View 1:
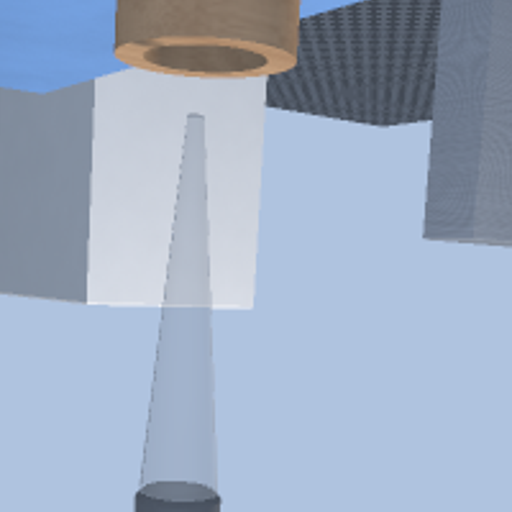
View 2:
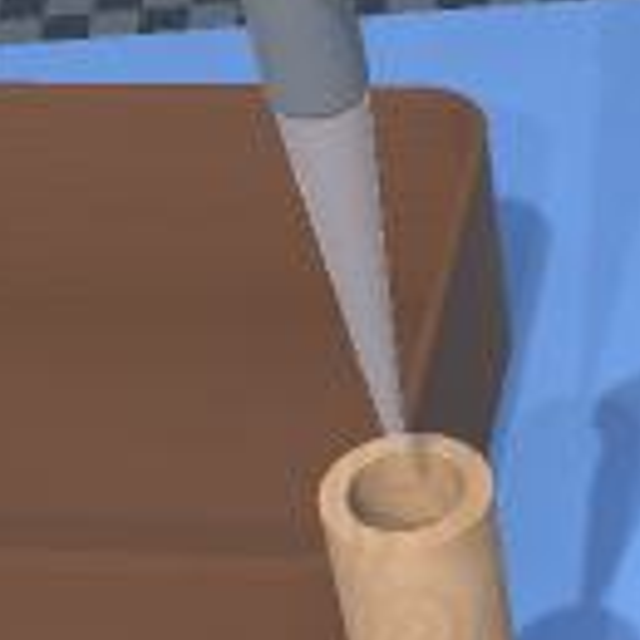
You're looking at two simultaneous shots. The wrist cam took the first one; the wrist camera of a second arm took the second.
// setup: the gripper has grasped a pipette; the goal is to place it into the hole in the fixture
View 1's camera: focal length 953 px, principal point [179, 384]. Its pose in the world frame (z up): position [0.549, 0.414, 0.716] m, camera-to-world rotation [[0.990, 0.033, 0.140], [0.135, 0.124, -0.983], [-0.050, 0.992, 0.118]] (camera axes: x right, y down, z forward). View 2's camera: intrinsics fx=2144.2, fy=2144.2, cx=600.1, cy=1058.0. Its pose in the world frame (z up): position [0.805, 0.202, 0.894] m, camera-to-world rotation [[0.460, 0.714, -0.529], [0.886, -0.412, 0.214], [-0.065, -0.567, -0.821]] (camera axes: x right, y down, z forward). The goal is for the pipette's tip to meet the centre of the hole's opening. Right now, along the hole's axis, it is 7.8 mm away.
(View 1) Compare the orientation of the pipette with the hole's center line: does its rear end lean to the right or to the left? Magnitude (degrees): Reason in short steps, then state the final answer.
Tip at [195, 115]
50 mm back along its center line: [179, 461]
If it were straight, that would be at [178, 464]
The difference has a component of 1.4 px to the right
At about 6.76 px/mm, that's 1.4 / 6.76 = 0.2 mm
Its rear end leans asin(0.2 / 50) = 0° that way
So: 0°

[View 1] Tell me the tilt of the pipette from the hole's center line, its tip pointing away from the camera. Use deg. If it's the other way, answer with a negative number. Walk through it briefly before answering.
If it were straight, the pipette would be seen about 81° from end-on
It's seen about 83° from end-on
Its rear end leans 83 - 81 = 2° further from the camera, so its tip points nearer to the camera
So: -2
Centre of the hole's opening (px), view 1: [205, 59]
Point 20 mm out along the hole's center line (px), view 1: [197, 204]
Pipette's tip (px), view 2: [396, 443]
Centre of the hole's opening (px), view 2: [405, 491]
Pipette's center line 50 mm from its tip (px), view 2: [326, 124]
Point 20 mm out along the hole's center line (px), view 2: [385, 376]
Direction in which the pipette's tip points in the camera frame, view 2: [0.09, 0.54, 0.83]
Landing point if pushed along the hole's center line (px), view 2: [404, 486]
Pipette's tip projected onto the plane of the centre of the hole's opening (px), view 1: [198, 58]

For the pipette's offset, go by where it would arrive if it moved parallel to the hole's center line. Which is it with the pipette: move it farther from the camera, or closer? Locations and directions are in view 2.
Move it closer to the camera, 1.0 mm.

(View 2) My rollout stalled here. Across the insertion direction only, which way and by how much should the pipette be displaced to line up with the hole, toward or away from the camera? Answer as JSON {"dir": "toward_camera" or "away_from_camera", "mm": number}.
{"dir": "toward_camera", "mm": 1.0}
